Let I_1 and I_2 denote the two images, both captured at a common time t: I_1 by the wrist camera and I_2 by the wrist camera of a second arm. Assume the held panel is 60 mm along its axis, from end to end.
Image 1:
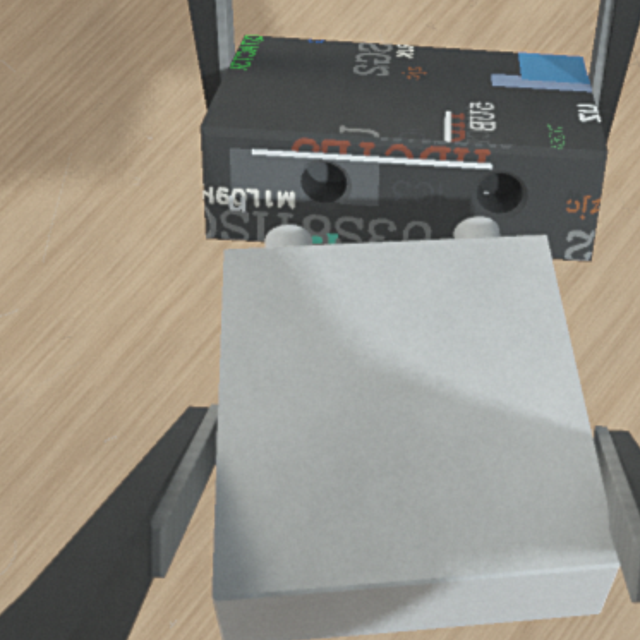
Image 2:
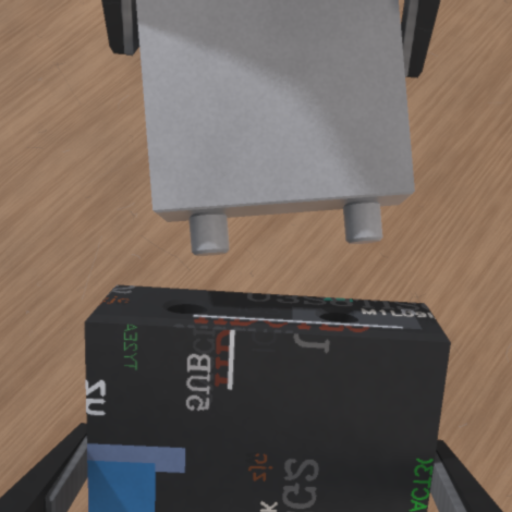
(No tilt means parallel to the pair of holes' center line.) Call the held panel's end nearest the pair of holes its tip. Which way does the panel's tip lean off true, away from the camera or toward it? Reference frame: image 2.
Toward
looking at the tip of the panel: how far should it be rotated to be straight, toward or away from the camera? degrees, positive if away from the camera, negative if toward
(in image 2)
+18°
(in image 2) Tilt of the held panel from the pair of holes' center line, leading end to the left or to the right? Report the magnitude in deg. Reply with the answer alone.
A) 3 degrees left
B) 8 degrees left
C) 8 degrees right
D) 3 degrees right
C
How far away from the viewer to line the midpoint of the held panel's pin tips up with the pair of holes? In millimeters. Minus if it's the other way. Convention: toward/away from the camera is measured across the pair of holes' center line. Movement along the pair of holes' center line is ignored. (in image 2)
-1.2
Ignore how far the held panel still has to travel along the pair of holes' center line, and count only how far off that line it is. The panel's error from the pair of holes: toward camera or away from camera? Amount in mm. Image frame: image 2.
Away from camera, 1.2 mm.
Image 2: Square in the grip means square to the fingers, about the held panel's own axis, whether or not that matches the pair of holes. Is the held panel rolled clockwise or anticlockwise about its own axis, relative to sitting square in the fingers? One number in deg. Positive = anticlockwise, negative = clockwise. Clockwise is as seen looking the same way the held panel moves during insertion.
0
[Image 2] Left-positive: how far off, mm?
-4.0 mm
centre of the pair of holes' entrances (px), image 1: x=411, y=190
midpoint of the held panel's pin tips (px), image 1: x=383, y=233
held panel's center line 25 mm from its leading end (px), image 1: x=395, y=366
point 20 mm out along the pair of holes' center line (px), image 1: x=406, y=253
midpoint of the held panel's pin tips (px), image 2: x=288, y=248
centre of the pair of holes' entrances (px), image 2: x=263, y=310
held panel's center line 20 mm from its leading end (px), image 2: x=279, y=144
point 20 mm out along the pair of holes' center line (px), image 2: x=269, y=208
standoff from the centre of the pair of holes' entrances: 12.5 mm
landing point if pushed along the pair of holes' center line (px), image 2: x=284, y=309
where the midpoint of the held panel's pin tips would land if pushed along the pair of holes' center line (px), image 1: x=387, y=195
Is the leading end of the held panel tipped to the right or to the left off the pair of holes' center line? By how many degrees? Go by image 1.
9 degrees left
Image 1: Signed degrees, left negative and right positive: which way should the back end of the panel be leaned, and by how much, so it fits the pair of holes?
-9°
